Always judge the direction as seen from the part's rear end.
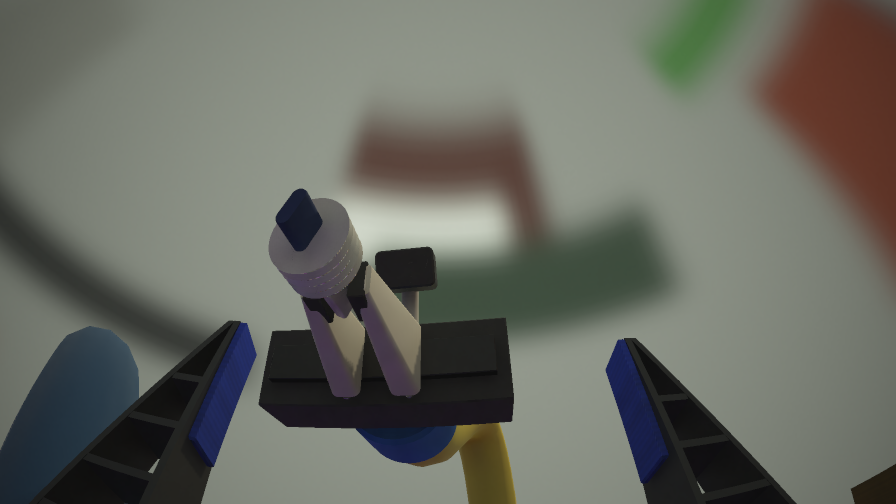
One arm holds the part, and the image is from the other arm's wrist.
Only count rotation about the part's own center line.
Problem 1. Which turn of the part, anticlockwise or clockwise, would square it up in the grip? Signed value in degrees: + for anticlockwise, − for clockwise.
-26
